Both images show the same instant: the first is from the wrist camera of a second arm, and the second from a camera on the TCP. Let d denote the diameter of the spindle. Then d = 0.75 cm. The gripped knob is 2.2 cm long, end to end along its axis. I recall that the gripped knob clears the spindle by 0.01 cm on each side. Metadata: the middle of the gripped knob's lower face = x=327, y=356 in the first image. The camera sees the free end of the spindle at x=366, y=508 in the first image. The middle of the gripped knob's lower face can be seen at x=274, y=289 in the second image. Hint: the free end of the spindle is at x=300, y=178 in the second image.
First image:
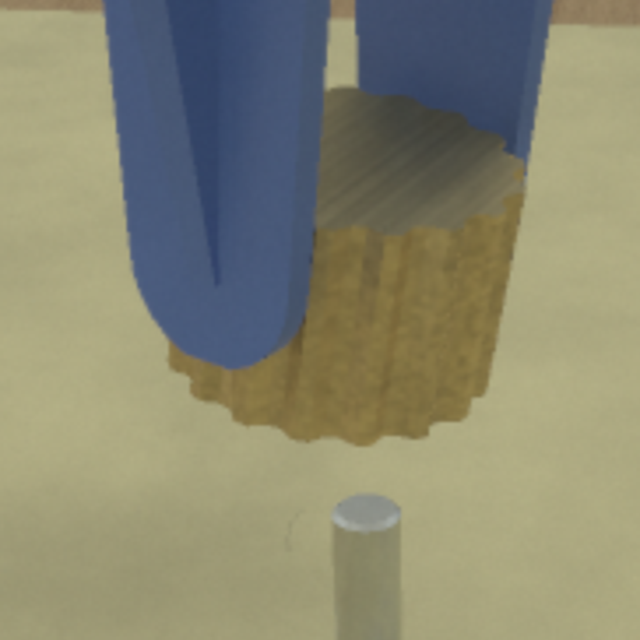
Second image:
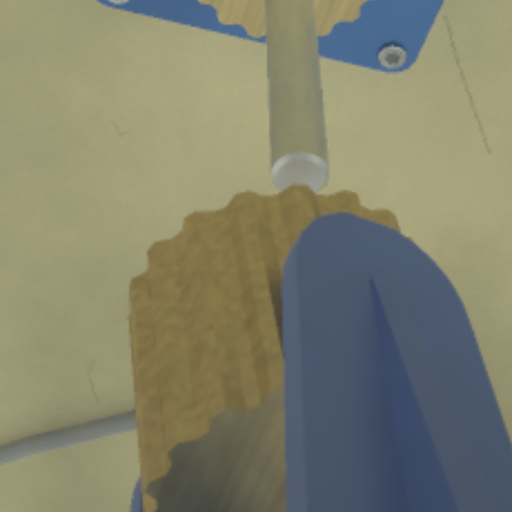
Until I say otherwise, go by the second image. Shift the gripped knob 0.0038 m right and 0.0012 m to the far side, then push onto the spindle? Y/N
No. Tilt the gripped knob's back end 9 degrees left and 2 degrees to the near side, pivoting on its leading end. Then make that move, and push it straight on.
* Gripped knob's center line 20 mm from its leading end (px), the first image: x=350, y=174
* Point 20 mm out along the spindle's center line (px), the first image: x=362, y=339
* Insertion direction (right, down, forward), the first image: [0.04, 0.82, 0.57]
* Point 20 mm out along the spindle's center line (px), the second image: x=309, y=315
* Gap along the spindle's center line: 0.0174 m
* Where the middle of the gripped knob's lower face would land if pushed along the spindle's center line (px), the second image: x=270, y=172
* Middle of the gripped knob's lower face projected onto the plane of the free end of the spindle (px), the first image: x=332, y=501
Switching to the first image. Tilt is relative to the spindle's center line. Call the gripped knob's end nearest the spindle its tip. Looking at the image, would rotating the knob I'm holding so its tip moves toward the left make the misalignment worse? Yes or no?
Yes
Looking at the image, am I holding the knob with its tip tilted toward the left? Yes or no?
Yes
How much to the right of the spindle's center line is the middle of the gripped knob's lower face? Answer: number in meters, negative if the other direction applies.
-0.0036
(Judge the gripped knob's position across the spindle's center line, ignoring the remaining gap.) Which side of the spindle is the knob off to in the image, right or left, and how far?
Left, 3.6 mm
